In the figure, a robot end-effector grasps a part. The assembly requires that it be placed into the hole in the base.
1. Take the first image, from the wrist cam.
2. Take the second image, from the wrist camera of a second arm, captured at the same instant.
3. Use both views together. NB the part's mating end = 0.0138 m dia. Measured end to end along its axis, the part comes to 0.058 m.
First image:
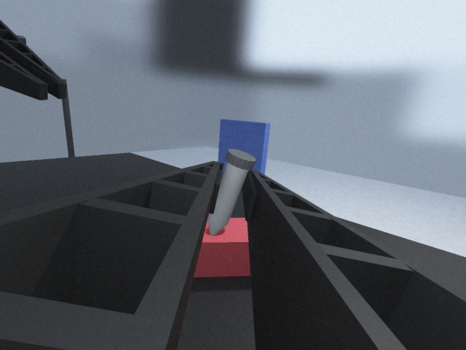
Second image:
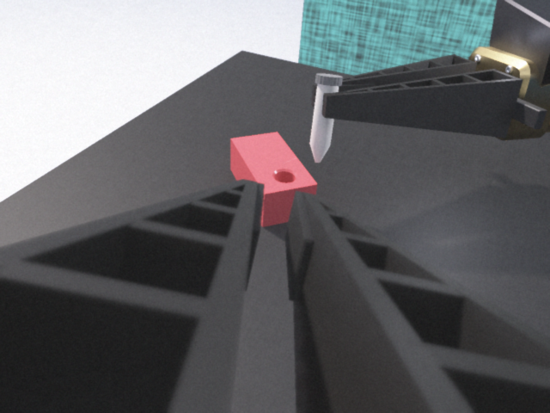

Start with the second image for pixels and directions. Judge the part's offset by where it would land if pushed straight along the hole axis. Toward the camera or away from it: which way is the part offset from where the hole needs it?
Away
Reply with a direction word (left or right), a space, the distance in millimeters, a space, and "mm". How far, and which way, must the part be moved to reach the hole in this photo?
left 21 mm
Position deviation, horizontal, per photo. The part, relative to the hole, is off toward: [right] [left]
Right
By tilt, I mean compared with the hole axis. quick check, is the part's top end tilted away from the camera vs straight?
yes
